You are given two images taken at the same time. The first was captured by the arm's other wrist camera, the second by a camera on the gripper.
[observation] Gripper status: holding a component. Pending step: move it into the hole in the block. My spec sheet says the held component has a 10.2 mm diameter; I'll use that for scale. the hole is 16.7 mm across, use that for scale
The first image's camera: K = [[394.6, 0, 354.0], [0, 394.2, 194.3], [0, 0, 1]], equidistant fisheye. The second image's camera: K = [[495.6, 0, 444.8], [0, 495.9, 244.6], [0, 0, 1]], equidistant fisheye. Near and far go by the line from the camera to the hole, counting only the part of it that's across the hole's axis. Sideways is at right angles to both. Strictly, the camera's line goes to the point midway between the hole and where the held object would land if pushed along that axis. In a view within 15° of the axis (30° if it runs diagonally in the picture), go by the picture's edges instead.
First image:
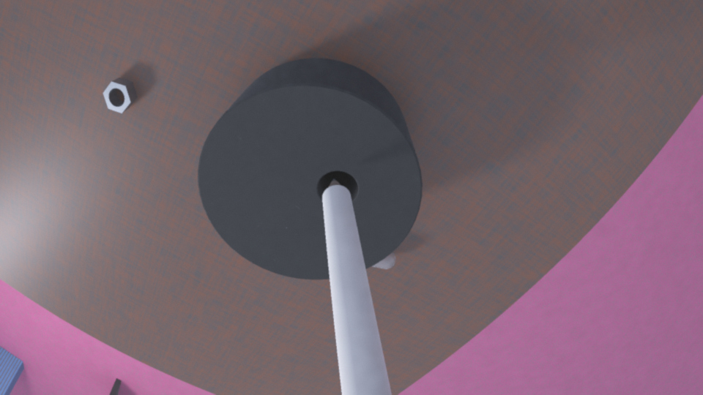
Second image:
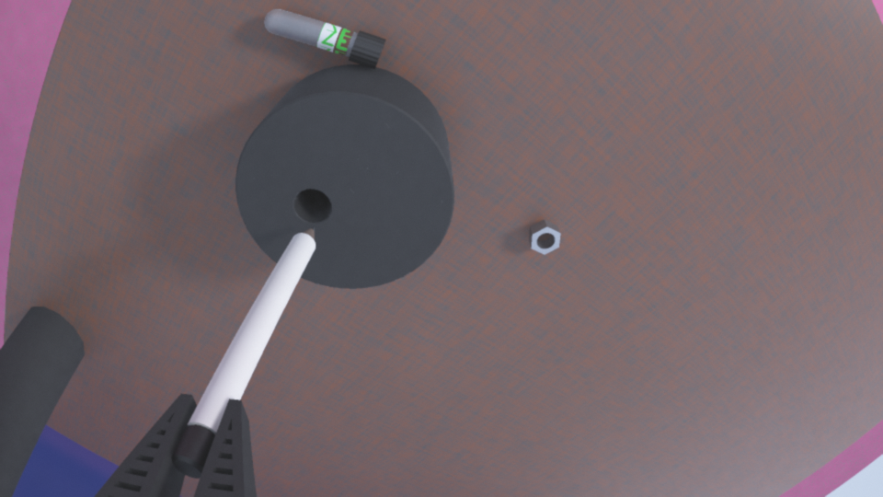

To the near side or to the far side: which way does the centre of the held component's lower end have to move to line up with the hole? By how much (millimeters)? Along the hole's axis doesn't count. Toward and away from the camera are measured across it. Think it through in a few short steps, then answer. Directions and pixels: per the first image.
The first image: leading end at [334, 180], hole at [337, 189]
The second image: leading end at [312, 227], hole at [312, 206]
Let g be the gap along the axis, d the offset away from the first image's camera, and s the offset to the right in the first image
s ≈ -1.8 mm
In the first image it looks -3.5 mm out along the axis: 0.5 g + 0.86 d + 0.01 s = -3.5
In the second image it looks 8.4 mm out along the axis: 0.52 g - 0.83 d + 0.21 s = 8.4
Solving: g = 5.4 mm, d = -7.2 mm
Answer: 7.2 mm to the far side
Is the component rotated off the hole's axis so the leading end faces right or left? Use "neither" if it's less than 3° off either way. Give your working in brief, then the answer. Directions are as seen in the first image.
Leading end at [334, 180]
50 mm back along its center line: [346, 265]
If it were straight, that would be at [326, 265]
The difference has a component of 20.4 px right
At about 3.52 px/mm, that's 20.4 / 3.52 = 5.8 mm
Its tail end leans asin(5.8 / 50) = 7° that way, so its leading end points left
Answer: Left
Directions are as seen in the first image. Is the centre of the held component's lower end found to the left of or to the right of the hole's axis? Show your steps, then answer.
Leading end at [334, 180], hole at [337, 189]
Gap along the axis ≈ 5.5 mm
Pushed straight in, it lands at [334, 173]
Its miss has a component of 4.4 px left
Scale that way ≈ 2.46 px/mm
Offset = 4.4 / 2.46 = 1.8 mm
Answer: Left
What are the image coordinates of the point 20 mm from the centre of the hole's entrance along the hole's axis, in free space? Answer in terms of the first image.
[335, 216]
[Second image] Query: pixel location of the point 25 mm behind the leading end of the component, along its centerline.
[294, 260]
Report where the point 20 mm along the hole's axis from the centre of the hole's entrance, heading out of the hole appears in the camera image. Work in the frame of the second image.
[303, 231]
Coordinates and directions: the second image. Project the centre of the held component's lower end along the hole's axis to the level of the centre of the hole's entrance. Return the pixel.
[315, 221]
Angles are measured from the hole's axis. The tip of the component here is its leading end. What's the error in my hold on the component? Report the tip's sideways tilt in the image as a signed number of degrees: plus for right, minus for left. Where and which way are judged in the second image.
6°
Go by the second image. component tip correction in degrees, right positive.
-6
